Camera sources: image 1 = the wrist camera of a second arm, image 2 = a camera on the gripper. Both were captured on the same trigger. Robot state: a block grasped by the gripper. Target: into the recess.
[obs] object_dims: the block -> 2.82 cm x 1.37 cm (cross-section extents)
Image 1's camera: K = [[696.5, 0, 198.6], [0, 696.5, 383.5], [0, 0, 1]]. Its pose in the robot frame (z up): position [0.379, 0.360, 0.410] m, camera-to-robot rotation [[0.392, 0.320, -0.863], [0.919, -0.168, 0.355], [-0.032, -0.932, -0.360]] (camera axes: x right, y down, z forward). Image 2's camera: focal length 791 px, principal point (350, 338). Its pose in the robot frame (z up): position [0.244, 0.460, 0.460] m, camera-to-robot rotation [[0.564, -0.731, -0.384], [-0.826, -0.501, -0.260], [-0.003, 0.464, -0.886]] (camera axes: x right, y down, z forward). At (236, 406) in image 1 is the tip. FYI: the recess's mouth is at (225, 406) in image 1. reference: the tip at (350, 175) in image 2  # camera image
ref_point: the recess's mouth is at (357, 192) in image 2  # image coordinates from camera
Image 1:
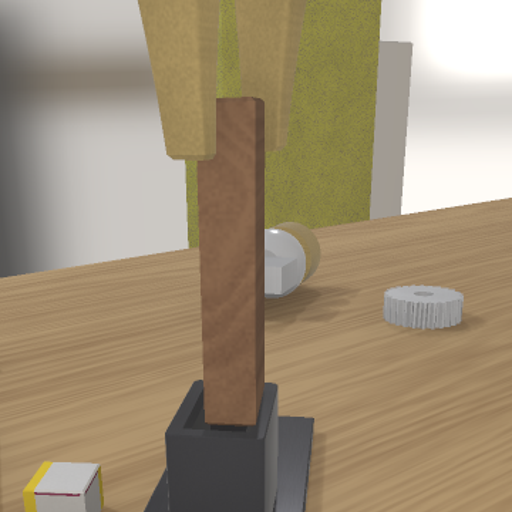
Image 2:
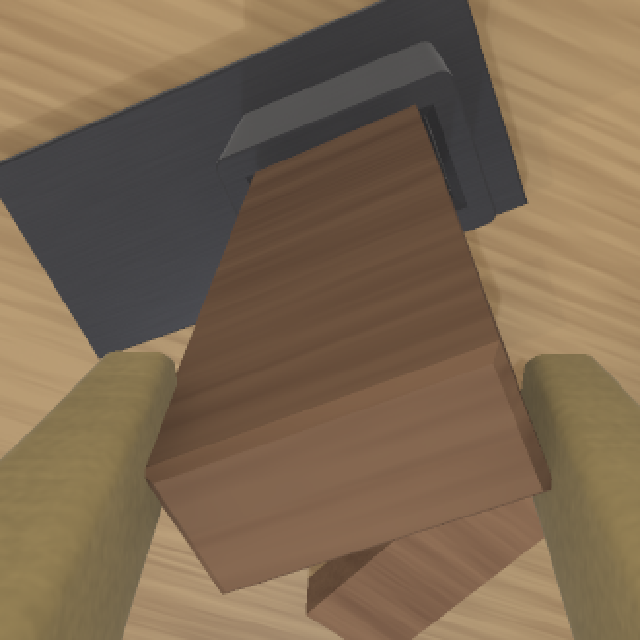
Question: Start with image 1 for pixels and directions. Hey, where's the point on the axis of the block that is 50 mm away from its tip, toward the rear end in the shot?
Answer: (234, 229)

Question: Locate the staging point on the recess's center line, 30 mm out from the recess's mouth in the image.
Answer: (223, 304)

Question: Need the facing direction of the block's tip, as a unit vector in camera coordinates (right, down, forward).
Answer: [0.03, 0.93, 0.36]

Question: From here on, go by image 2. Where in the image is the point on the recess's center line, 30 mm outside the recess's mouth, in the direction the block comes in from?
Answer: (359, 259)

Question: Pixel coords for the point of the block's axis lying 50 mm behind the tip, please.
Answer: (349, 305)

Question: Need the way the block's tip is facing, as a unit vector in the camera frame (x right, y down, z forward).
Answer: [0.00, -0.46, 0.89]

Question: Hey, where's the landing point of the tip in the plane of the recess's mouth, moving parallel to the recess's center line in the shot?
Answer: (350, 175)

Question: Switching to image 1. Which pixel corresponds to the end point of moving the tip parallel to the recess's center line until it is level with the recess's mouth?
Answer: (236, 406)

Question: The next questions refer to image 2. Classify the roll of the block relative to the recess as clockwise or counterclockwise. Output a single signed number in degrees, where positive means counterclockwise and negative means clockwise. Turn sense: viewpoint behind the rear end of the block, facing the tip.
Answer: 2

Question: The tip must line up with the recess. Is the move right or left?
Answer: Right

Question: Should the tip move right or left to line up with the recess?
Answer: Right

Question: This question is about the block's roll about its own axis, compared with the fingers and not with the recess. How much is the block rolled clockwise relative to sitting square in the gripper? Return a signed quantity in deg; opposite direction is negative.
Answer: -23

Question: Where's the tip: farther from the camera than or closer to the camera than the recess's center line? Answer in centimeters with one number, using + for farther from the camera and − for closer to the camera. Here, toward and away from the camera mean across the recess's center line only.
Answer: -0.28

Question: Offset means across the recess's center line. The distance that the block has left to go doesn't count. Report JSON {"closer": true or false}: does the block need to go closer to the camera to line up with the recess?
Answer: {"closer": false}

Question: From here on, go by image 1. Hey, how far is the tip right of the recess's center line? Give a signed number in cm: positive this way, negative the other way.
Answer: 0.31

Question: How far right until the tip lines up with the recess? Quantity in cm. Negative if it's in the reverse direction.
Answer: -0.31
